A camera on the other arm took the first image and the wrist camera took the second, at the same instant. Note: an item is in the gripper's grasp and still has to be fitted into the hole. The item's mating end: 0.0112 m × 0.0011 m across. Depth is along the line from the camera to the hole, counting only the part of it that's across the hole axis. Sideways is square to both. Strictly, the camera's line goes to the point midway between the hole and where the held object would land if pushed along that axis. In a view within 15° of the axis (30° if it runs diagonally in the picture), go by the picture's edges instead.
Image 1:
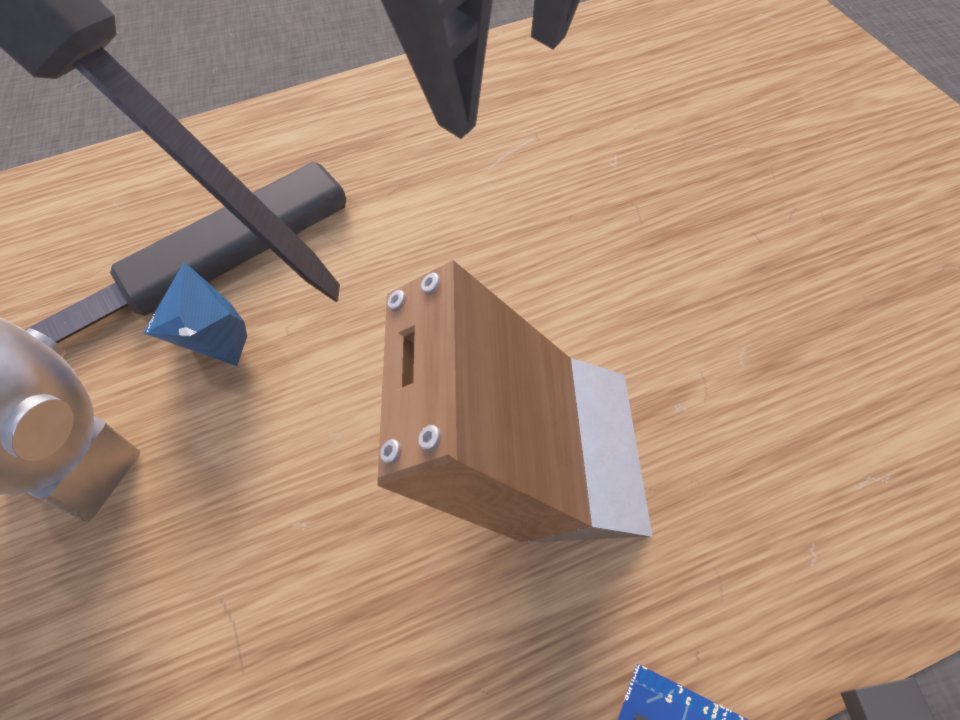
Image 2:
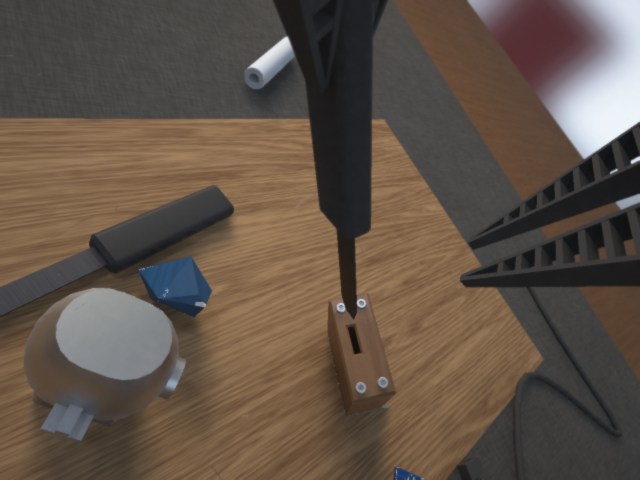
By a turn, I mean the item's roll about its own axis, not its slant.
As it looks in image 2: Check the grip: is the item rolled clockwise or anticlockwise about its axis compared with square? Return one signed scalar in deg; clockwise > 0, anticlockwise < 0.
22
